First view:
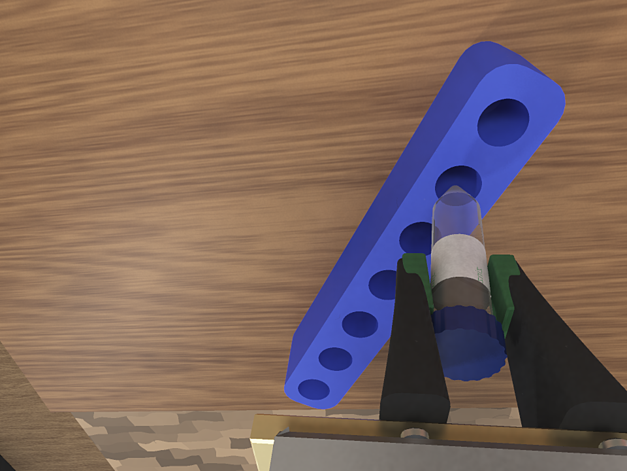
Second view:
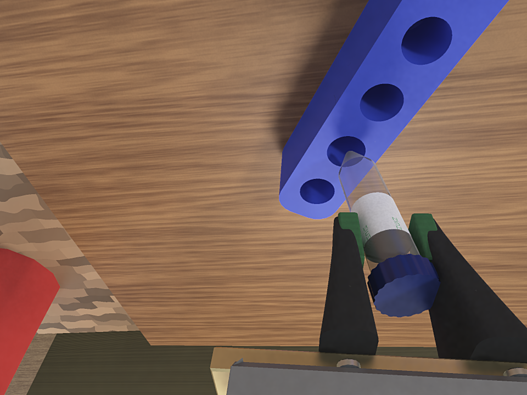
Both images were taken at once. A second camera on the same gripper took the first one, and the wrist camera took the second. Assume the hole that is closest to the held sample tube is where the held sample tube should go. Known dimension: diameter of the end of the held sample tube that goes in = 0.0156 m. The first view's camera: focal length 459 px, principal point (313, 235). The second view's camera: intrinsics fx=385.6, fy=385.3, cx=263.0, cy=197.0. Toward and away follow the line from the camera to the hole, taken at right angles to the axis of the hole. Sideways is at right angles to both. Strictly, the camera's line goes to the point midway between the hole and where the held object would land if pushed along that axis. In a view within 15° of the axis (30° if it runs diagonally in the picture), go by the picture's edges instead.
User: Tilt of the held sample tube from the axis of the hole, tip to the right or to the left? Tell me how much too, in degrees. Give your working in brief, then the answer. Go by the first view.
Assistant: Tip at (455, 190)
50 mm back along its center line: (459, 285)
If it were straight, that would be at (486, 276)
The difference has a component of 28.3 px to the left
At about 3.81 px/mm, that's 28.3 / 3.81 = 7.4 mm
Its tail end leans asin(7.4 / 50) = 9° that way, so its tip points to the right
Answer: 9 degrees right
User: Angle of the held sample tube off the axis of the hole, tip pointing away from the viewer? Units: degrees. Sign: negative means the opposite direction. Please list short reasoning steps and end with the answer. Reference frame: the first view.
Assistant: If it were straight, the held sample tube would be seen about 30° from end-on
It's seen about 32° from end-on
Its tail end leans 32 - 30 = 2° away from the viewer, so its tip points toward the viewer
Answer: -2
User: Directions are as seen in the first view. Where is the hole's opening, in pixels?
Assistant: (458, 186)
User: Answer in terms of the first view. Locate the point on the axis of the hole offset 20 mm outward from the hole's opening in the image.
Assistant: (468, 214)
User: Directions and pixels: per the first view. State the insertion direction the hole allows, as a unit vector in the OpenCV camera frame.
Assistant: [0.09, -0.55, 0.83]
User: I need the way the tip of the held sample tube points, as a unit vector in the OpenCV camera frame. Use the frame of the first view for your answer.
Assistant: [0.21, -0.61, 0.77]
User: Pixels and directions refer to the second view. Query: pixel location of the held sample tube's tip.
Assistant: (350, 154)
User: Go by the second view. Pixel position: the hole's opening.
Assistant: (346, 152)
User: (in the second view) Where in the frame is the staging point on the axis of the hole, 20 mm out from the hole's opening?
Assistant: (349, 182)
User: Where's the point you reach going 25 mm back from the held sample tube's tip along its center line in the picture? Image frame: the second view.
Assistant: (364, 189)
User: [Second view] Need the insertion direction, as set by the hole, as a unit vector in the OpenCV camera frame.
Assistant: [0.08, -0.68, 0.72]
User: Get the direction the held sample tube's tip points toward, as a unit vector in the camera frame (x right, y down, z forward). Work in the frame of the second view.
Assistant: [-0.04, -0.62, 0.78]
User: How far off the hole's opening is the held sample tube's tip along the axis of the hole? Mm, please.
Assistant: 2.3 mm
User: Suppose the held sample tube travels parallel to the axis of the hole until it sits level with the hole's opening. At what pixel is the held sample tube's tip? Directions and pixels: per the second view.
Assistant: (349, 151)
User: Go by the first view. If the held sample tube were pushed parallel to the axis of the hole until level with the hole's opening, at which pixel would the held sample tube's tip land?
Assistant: (454, 187)
